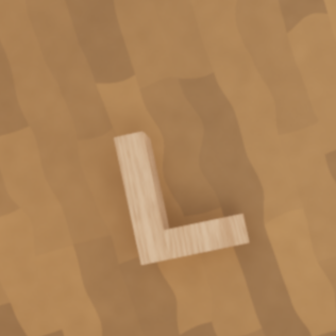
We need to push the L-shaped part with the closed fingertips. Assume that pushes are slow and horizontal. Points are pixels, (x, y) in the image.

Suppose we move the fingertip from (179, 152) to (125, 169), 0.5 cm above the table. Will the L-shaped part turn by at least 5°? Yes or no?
Yes
